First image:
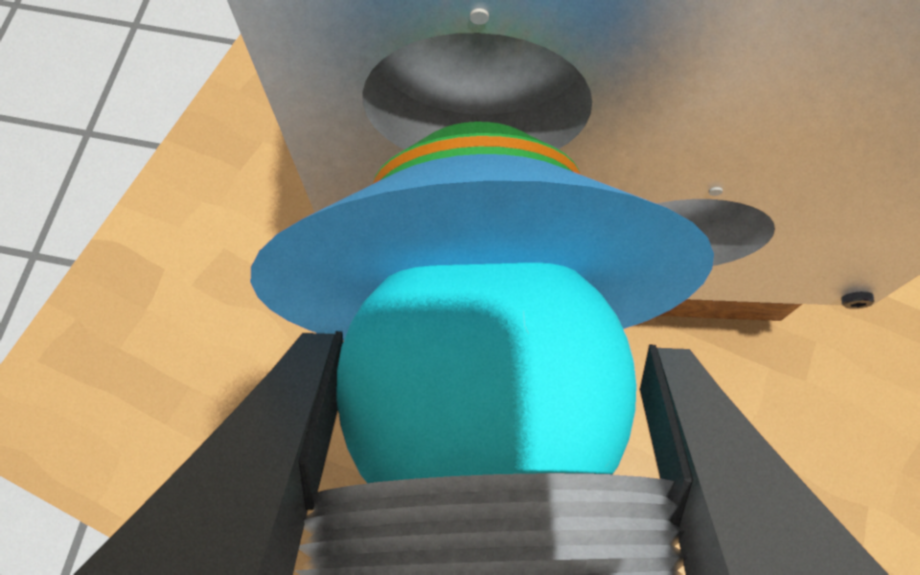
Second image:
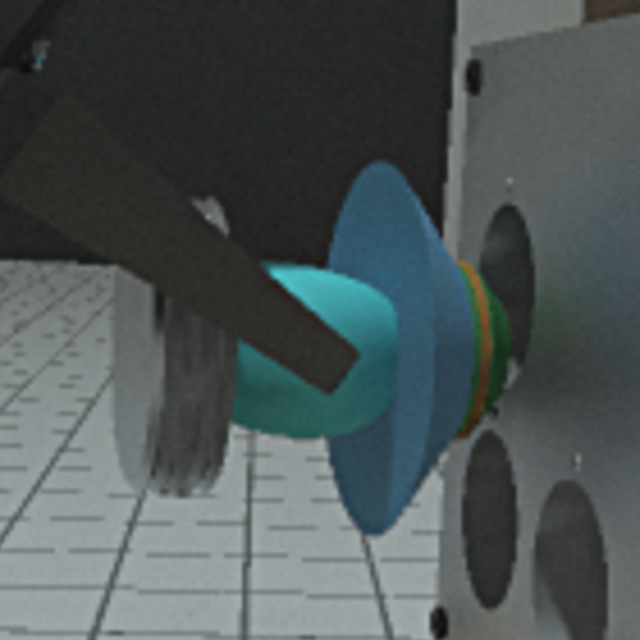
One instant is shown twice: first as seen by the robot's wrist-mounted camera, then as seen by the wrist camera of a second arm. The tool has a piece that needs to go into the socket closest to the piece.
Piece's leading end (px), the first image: [475, 156]
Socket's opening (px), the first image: [476, 109]
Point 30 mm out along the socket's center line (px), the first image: [466, 331]
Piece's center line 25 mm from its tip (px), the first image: [482, 326]
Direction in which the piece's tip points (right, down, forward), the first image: [-0.03, -0.93, 0.36]
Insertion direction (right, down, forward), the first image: [0.05, -0.93, 0.35]
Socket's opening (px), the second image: [503, 296]
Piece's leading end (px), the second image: [490, 351]
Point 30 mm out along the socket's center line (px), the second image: [318, 289]
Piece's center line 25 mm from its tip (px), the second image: [340, 349]
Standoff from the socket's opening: 2 mm
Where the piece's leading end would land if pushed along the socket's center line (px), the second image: [499, 352]
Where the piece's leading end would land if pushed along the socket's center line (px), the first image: [475, 146]

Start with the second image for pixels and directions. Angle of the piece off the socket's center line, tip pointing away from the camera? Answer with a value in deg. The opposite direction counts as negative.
4

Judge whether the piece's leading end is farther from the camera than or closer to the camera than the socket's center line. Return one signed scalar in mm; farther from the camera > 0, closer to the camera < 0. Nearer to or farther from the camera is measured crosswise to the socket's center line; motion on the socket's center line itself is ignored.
1

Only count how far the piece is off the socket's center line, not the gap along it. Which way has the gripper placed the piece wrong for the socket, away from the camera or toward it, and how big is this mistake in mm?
Away from the camera, 1 mm.

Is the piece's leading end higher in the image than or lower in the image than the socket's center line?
Lower

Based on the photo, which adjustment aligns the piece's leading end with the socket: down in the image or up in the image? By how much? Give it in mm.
9 mm up

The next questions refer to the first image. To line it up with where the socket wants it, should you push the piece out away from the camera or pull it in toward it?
Pull in

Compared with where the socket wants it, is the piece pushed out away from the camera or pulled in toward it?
Pushed out
